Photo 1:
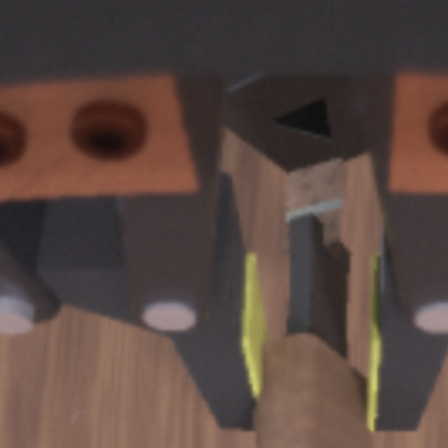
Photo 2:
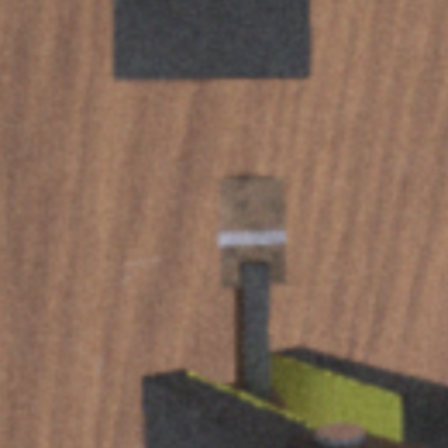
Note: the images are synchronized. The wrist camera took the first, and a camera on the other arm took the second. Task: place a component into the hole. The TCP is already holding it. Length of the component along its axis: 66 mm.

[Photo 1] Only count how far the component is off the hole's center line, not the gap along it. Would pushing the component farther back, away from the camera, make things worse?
No
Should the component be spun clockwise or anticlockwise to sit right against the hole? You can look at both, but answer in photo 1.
anticlockwise
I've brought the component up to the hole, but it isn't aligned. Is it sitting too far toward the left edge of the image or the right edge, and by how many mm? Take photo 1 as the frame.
The right edge, 2.3 mm
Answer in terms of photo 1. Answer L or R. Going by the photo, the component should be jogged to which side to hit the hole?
L
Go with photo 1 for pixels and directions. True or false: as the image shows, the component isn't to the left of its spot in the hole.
True
